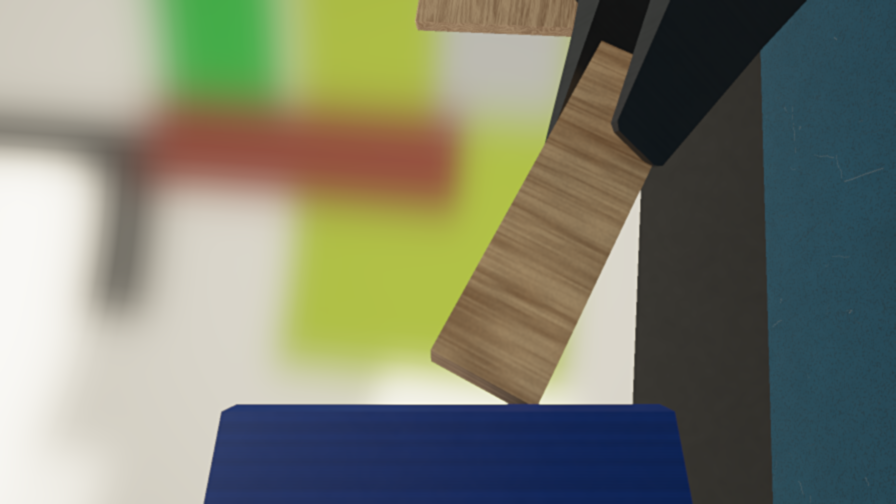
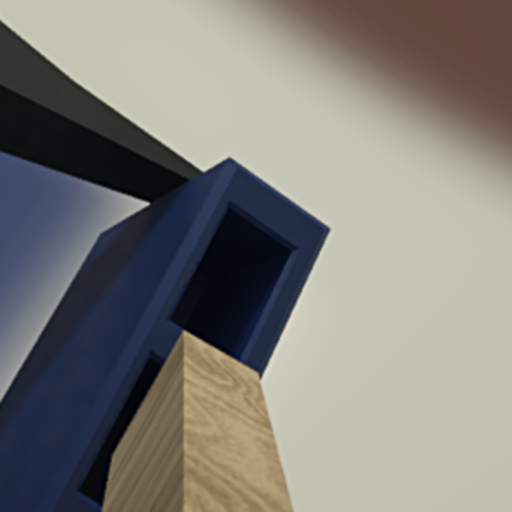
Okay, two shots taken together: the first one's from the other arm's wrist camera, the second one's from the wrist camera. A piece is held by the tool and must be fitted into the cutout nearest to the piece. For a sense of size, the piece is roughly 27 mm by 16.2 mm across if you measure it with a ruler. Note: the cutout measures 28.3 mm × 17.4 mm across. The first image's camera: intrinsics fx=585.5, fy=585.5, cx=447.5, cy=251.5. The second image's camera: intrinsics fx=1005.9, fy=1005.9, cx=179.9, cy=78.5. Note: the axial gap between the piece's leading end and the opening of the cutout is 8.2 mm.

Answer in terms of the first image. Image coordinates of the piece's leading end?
(480, 383)
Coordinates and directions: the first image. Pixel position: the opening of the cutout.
(509, 417)
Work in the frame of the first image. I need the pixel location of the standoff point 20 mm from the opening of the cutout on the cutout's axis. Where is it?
(504, 336)
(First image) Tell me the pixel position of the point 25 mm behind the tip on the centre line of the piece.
(526, 294)
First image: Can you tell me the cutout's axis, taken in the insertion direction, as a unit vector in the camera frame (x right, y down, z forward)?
[0.00, 0.87, -0.50]
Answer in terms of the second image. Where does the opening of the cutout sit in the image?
(153, 445)
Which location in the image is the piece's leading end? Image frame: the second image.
(185, 413)
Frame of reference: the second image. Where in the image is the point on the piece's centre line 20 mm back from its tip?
(185, 452)
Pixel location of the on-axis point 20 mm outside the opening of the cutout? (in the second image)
(194, 444)
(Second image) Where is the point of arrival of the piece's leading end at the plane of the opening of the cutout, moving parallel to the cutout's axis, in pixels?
(169, 415)
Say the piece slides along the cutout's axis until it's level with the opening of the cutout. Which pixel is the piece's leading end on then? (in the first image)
(481, 417)
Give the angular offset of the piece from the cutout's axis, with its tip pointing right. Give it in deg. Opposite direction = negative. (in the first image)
-29
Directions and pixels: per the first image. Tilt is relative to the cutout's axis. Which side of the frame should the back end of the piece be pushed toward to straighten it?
Left
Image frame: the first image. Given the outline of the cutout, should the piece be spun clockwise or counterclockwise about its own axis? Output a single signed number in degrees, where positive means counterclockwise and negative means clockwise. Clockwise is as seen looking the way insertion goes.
-4
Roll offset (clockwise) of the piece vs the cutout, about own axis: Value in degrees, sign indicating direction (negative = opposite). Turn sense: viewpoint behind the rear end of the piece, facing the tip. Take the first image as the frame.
-4
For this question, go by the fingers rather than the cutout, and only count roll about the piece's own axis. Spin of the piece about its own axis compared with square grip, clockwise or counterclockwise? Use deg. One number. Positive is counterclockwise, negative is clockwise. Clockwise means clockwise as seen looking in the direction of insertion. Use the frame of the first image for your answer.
-30
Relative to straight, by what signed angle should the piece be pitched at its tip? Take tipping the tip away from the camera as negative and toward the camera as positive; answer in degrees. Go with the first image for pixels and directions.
+7°
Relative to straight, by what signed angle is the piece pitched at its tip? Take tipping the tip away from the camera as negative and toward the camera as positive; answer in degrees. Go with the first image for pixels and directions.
-7°
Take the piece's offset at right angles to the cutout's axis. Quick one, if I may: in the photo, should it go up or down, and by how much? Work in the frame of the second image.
Down, 5 mm
